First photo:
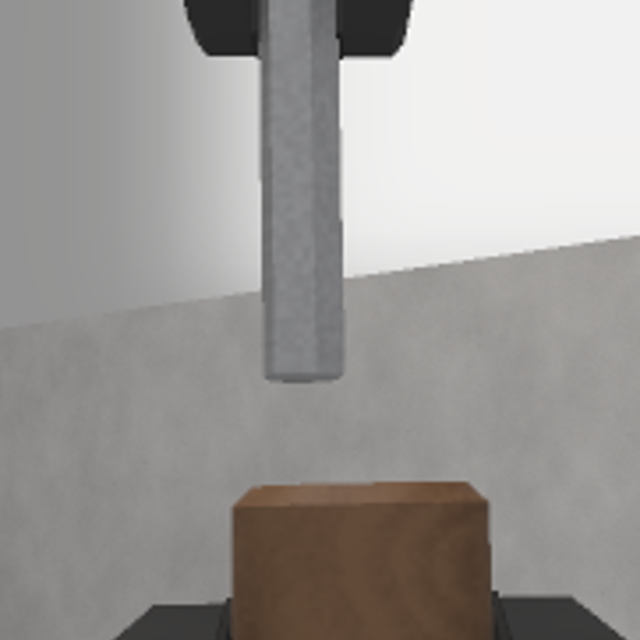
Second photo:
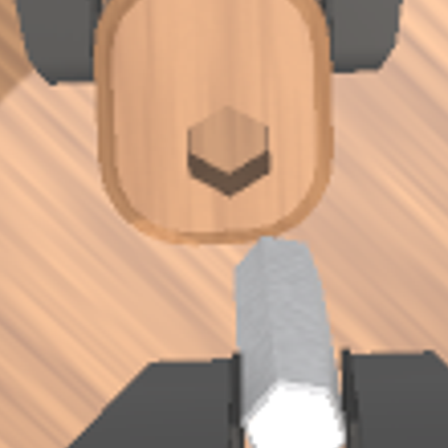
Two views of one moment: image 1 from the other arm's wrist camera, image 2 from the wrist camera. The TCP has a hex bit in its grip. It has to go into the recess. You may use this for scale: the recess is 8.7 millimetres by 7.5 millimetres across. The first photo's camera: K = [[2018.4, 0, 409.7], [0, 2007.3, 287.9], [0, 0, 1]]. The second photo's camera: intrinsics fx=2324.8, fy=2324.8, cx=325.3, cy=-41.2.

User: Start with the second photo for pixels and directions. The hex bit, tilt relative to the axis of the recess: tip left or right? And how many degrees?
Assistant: 0°
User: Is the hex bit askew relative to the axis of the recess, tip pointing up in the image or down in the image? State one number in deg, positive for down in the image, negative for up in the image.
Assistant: 0
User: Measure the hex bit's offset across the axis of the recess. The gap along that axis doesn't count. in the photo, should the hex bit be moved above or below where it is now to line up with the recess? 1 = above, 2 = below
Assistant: 1
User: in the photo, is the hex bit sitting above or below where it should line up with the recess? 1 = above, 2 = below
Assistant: 2
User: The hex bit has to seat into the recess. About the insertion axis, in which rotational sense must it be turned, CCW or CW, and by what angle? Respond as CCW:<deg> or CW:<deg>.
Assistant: CW:18
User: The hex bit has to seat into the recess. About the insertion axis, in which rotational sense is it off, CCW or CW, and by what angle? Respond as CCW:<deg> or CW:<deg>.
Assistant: CCW:18
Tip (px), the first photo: (304, 380)
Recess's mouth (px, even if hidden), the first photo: (347, 487)
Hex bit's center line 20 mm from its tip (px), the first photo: (300, 170)
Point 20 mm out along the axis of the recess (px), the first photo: (342, 265)
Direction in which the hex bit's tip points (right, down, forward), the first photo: [0.02, 0.99, -0.12]
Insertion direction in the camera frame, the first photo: [0.02, 0.99, -0.12]
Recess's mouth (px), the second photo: (228, 151)
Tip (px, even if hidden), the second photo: (277, 274)
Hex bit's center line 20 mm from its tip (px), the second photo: (285, 344)
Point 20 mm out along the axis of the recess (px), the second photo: (231, 205)
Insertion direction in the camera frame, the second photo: [-0.05, -0.14, 0.99]
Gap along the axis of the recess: 10.3 mm
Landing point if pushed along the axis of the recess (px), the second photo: (274, 243)
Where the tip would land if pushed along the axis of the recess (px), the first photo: (306, 490)
